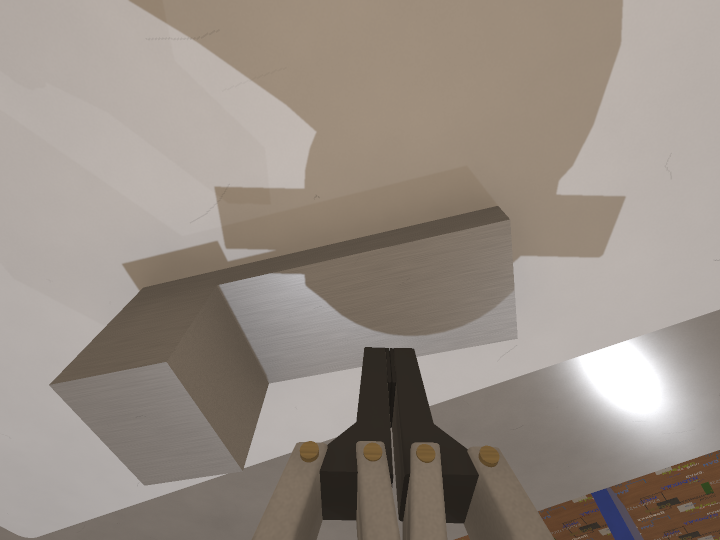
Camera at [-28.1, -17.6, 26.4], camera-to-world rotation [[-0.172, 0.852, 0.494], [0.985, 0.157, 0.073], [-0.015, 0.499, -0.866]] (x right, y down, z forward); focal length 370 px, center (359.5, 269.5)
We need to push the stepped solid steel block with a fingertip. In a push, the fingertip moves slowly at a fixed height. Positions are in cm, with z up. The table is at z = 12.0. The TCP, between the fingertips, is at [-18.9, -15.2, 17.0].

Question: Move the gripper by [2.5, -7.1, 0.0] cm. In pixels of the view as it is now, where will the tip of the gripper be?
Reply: [185, 393]

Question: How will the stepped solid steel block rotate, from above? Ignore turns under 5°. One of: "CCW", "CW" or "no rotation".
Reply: no rotation

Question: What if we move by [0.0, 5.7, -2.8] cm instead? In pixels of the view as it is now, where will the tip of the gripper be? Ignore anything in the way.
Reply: [515, 340]

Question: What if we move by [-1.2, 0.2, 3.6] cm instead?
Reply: [410, 441]

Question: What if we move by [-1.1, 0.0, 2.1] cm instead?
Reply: [399, 396]

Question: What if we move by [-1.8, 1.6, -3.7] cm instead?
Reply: [428, 279]

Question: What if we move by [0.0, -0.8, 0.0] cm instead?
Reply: [364, 367]

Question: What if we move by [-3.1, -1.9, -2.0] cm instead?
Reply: [351, 257]

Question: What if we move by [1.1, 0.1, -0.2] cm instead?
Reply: [382, 389]
